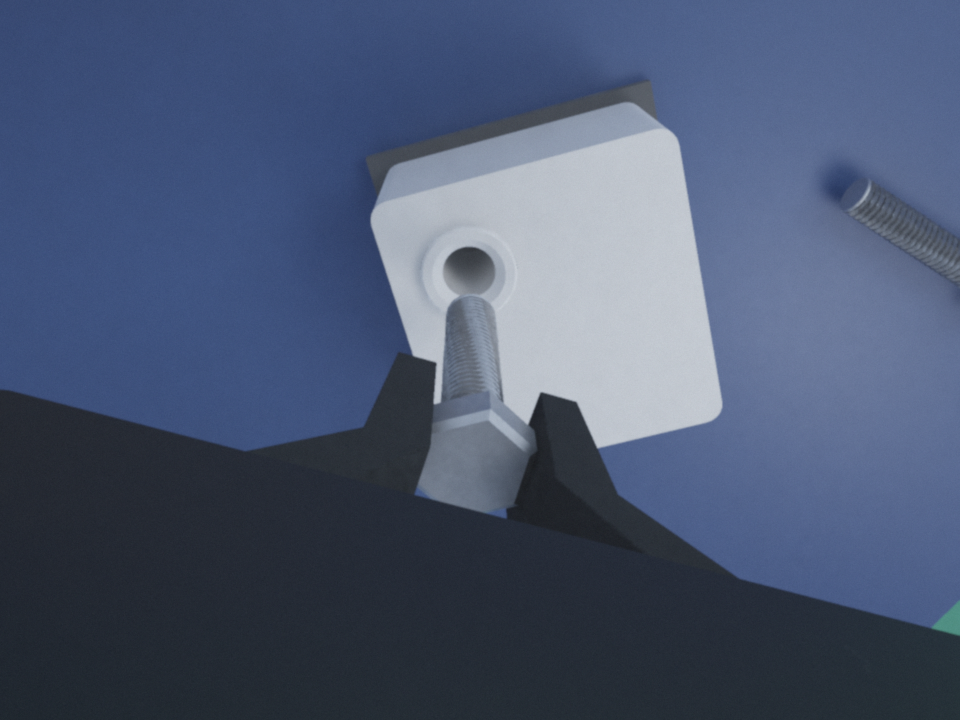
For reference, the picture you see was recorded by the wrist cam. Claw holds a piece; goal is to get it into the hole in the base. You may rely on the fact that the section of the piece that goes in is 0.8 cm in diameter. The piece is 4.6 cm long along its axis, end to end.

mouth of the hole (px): [469, 275]
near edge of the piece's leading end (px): [470, 293]
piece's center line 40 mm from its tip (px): [472, 441]
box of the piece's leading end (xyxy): [446, 293, 495, 339]
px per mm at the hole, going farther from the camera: 5.7
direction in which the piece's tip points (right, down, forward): [-0.02, -0.41, 0.91]
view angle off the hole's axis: 18.3 degrees
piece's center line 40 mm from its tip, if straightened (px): [472, 441]
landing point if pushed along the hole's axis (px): [470, 289]
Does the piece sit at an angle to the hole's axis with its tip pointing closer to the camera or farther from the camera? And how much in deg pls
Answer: 0.0 degrees
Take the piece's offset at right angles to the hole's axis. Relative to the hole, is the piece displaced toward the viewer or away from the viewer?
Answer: Away from the viewer
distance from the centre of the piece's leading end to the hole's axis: 2.6 mm
